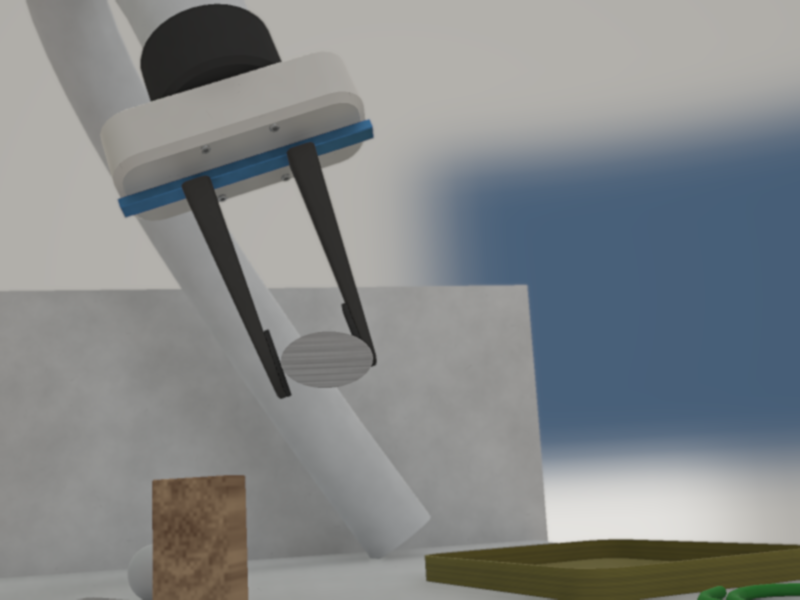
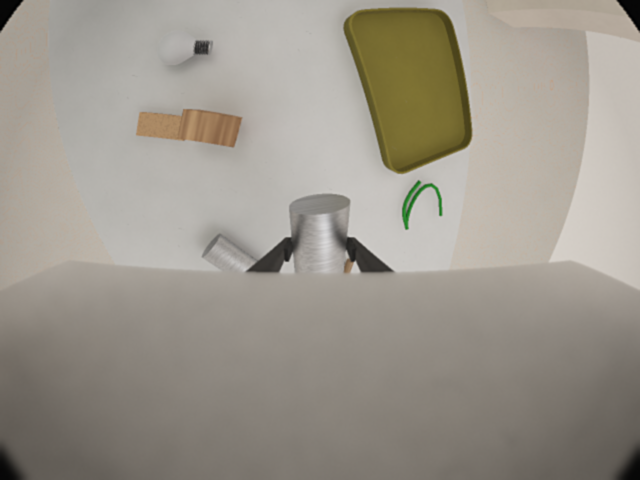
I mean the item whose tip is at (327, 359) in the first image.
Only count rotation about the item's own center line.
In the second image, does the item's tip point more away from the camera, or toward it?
away
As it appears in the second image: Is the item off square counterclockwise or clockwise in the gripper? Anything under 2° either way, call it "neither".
counterclockwise
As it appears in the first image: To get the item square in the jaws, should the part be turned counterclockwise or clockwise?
counterclockwise
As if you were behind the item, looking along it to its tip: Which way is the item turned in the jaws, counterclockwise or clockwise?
counterclockwise
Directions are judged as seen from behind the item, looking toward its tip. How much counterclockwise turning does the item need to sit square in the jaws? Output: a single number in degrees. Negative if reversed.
-17.2
